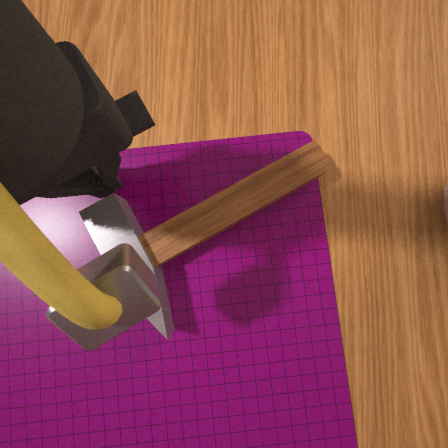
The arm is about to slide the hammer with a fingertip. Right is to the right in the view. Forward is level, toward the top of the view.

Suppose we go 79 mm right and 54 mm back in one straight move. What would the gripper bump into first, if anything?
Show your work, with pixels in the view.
Path of the gripper's tip: (106, 182) to (203, 249)
Height above the table: 4 mm to 4 mm
After 10 mm, a finger hits the hammer at (94, 203).
Answer: The hammer
